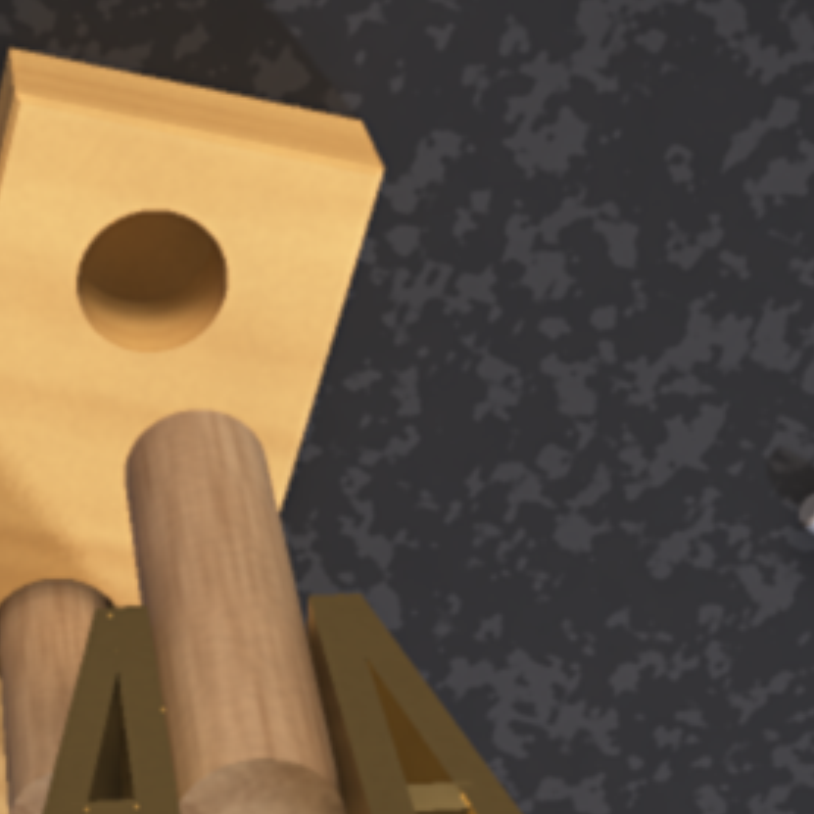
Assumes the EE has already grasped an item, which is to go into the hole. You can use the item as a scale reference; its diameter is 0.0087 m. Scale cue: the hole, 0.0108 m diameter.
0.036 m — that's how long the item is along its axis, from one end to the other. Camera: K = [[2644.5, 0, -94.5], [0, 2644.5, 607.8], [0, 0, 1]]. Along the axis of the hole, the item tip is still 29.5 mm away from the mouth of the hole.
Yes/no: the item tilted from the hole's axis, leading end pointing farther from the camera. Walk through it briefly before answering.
Leading end at [195, 472]
30 mm back along its center line: [246, 759]
If it were straight, that would be at [250, 719]
The difference has a component of 39.8 px farther from the camera
At about 16.62 px/mm, that's 39.8 / 16.62 = 2.4 mm
Its tail end leans asin(2.4 / 30) = 5° that way, so its leading end points closer to the camera
Final answer: no
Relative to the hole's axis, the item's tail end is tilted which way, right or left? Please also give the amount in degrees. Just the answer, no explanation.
1° left
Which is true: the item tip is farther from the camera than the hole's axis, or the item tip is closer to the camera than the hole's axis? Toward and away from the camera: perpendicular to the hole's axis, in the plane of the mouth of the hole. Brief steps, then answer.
Leading end at [195, 472], hole at [152, 282]
Gap along the axis ≈ 29.5 mm
Pushed straight in, it lands at [156, 297]
Its miss has a component of 16.2 px farther from the camera
Scale that way ≈ 13.15 px/mm
Offset = 16.2 / 13.15 = 1.2 mm
Final answer: farther
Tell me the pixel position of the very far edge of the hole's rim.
[167, 350]
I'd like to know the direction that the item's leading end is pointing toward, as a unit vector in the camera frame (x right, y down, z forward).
[0.00, -0.54, 0.84]
